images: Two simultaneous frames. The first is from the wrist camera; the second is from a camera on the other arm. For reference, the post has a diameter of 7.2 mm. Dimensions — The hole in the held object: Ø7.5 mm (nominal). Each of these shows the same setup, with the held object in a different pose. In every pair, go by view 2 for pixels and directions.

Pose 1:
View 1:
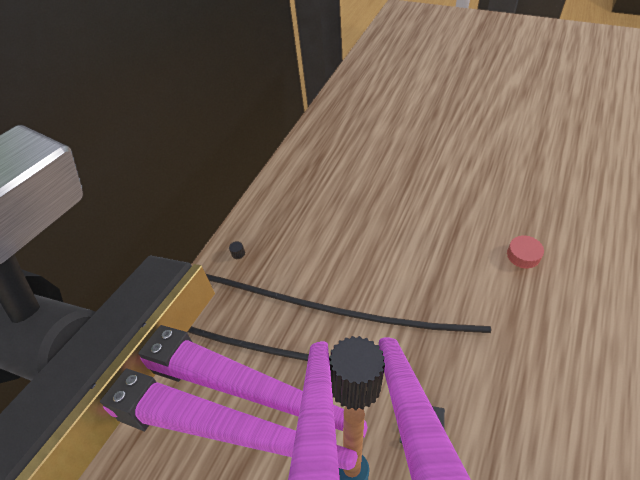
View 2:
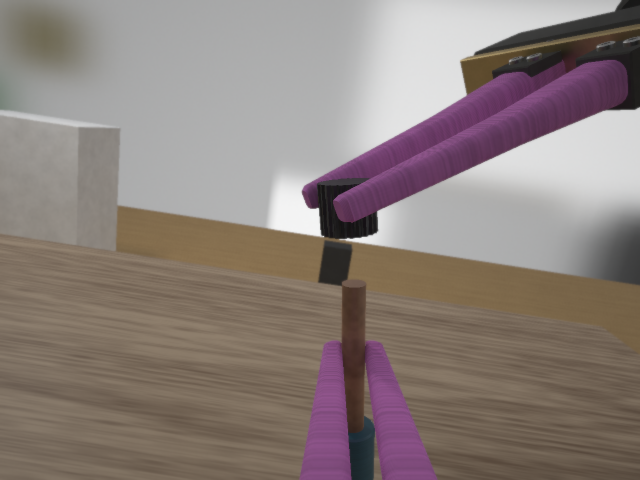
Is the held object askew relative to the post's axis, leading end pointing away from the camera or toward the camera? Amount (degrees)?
0 degrees

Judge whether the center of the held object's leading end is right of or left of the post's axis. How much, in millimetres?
Left, 1.5 mm

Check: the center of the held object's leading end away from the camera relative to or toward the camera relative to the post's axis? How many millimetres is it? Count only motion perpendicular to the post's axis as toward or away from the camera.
Toward, 0.7 mm

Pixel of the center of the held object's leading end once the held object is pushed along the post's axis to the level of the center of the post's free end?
[348, 284]

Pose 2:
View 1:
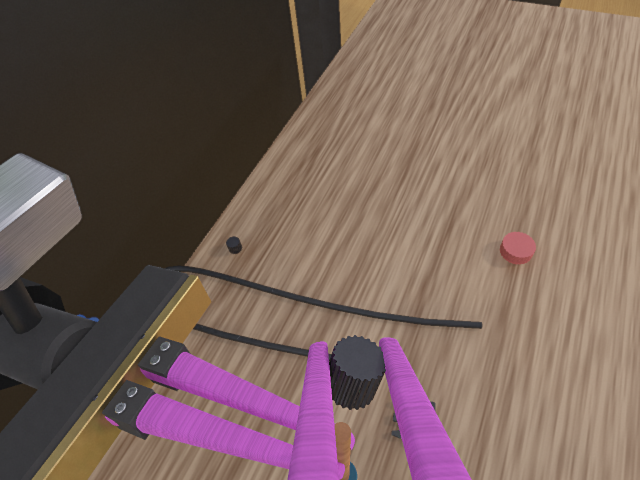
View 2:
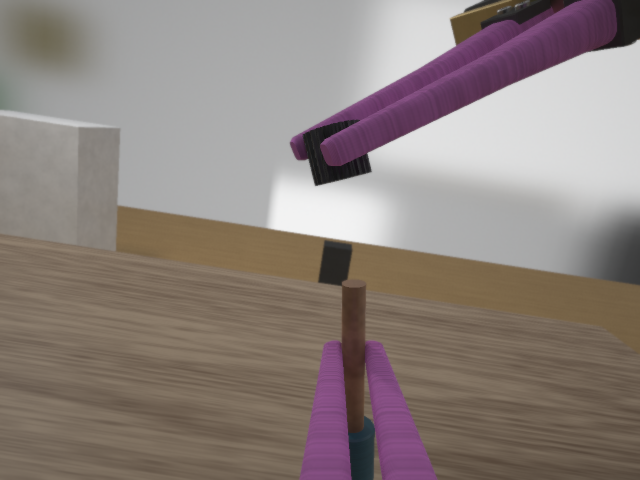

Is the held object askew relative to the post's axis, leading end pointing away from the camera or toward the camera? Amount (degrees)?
Toward, 7 degrees

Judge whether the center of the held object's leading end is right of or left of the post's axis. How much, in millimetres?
Left, 3.3 mm

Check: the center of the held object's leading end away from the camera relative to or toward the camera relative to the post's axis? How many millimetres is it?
Away, 1.2 mm

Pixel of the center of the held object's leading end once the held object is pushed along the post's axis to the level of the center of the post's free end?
[343, 281]

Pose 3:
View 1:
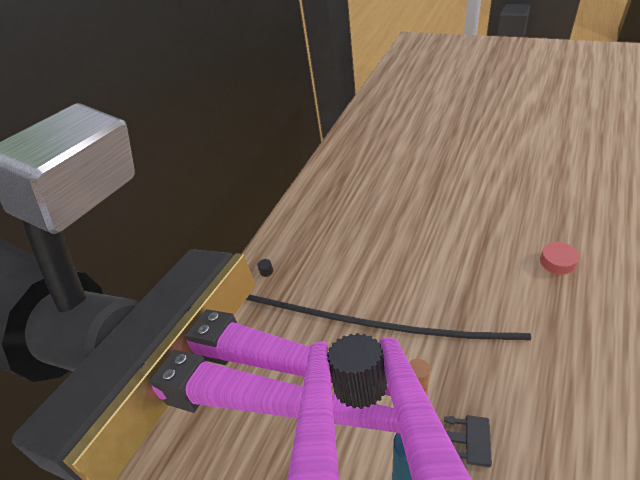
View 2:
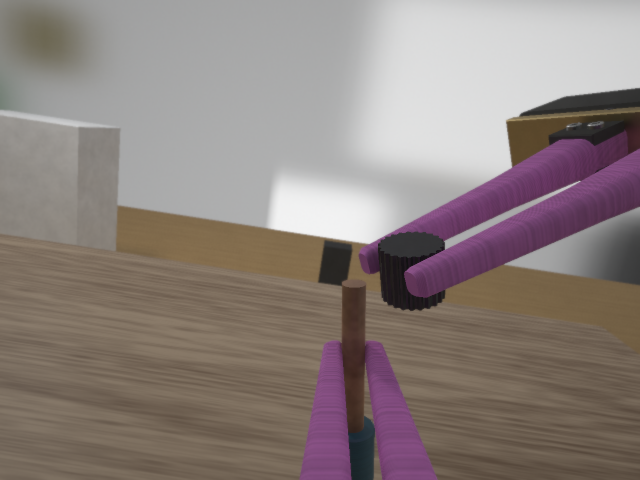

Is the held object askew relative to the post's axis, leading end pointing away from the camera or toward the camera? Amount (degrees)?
Away, 8 degrees

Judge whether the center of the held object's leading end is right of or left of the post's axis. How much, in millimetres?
Right, 16.3 mm

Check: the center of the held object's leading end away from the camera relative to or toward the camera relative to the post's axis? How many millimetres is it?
Toward, 12.6 mm

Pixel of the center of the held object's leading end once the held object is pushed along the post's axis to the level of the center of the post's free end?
[412, 302]

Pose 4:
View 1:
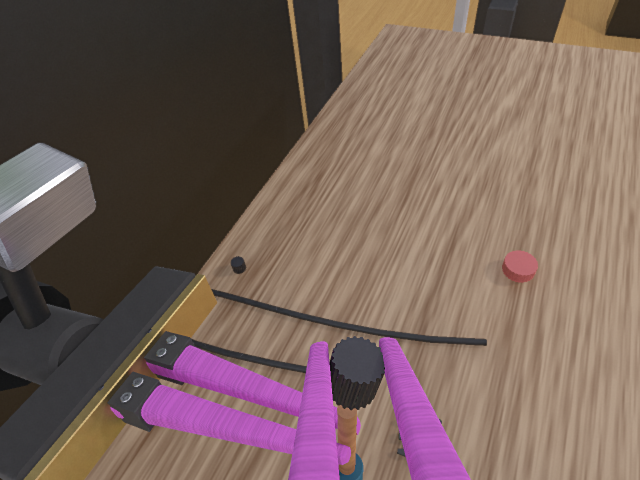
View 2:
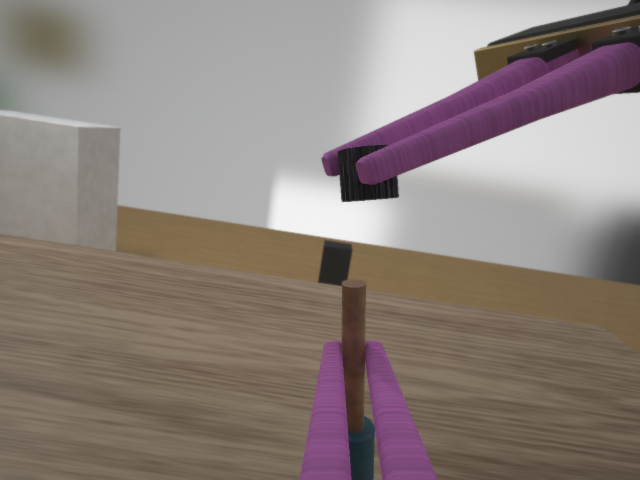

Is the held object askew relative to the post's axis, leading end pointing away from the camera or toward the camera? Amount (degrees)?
Toward, 9 degrees

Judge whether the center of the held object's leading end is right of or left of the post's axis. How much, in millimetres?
Right, 4.3 mm

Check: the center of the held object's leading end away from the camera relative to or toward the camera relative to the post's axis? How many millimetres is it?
Away, 3.1 mm

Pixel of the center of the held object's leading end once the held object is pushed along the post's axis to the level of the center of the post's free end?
[368, 280]
